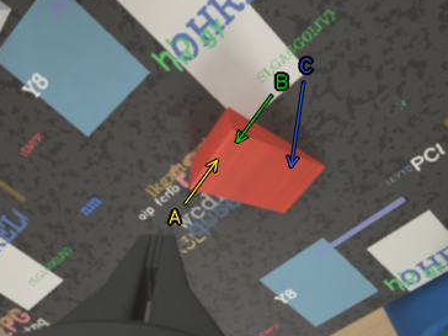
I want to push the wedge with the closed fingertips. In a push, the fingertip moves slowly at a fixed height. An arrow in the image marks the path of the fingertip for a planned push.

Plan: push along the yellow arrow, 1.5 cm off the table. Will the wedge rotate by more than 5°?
Yes
